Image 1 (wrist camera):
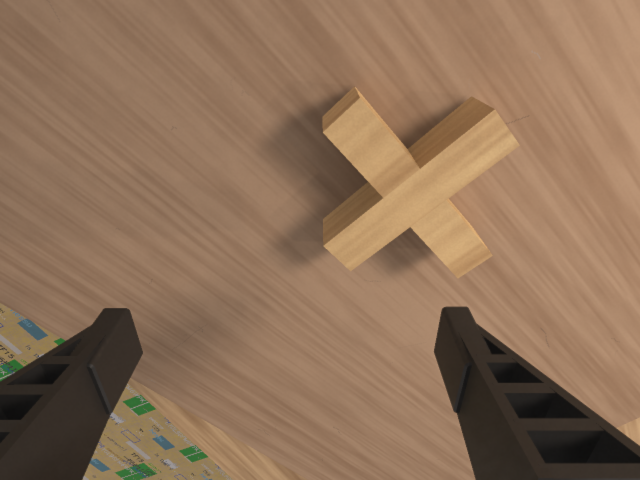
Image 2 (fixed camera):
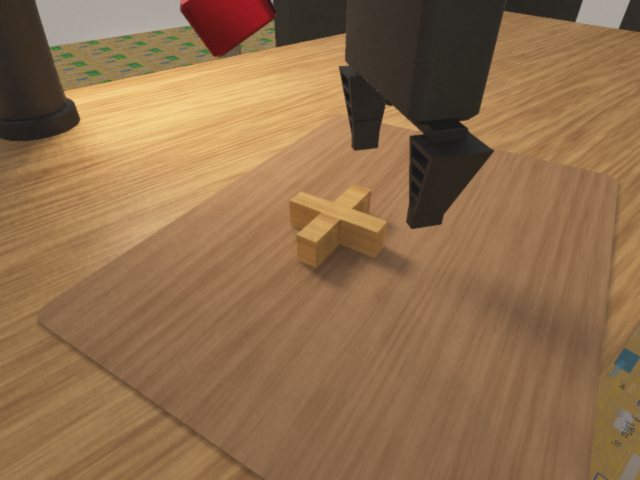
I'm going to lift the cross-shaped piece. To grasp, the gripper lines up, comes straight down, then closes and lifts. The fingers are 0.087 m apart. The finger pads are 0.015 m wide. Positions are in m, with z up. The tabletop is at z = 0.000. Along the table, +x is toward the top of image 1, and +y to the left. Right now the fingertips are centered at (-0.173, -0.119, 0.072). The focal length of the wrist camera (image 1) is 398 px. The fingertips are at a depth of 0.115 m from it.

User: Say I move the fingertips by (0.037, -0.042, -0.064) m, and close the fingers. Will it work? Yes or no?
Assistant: Yes

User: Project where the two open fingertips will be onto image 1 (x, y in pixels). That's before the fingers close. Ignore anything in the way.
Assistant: (291, 143) and (517, 142)

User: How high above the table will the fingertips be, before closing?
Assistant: 0.009 m

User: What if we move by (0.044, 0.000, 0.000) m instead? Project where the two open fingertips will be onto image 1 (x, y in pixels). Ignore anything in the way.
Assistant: (95, 192) and (464, 190)

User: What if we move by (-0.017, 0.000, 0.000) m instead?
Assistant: (150, 373) and (428, 372)

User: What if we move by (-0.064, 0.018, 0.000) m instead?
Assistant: (127, 460) and (361, 459)

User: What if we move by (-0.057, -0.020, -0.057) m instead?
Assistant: (252, 338) and (431, 337)

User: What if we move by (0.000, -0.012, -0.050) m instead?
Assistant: (218, 243) and (435, 242)
